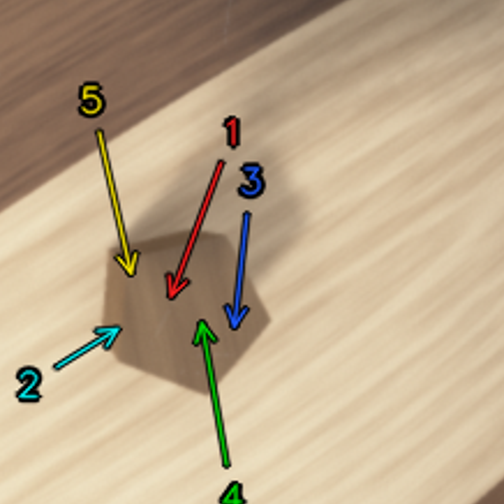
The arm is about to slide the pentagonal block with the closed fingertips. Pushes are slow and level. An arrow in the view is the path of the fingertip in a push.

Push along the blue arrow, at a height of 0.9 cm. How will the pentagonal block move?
It slides, and turns clockwise by about 30° (seen from above).
